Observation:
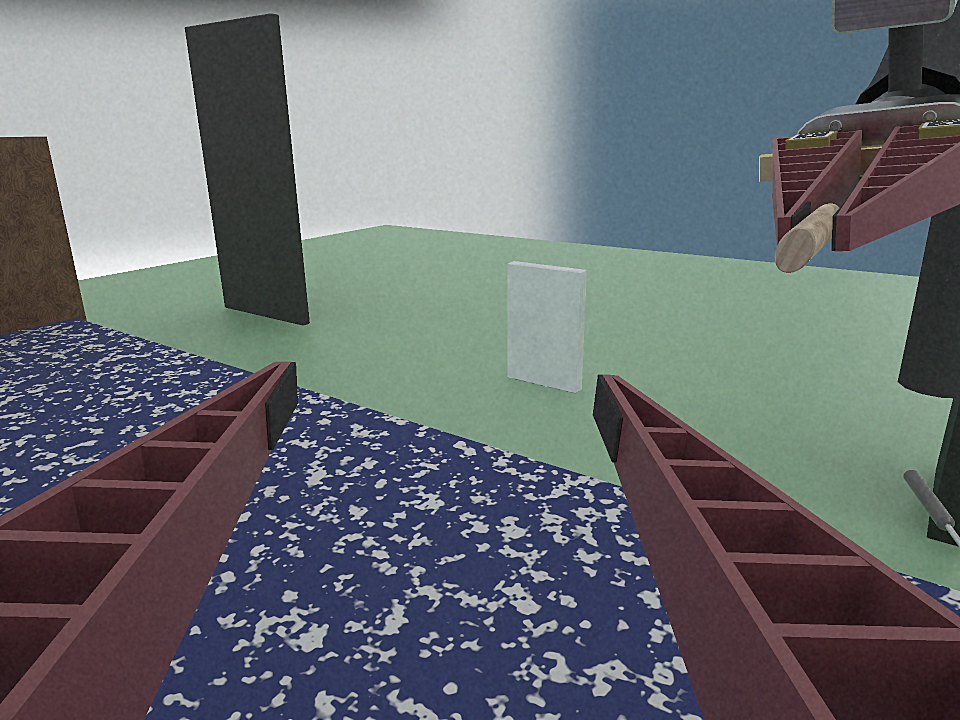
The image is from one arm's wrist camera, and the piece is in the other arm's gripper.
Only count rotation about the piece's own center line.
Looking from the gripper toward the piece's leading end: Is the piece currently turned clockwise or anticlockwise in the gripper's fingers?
anticlockwise
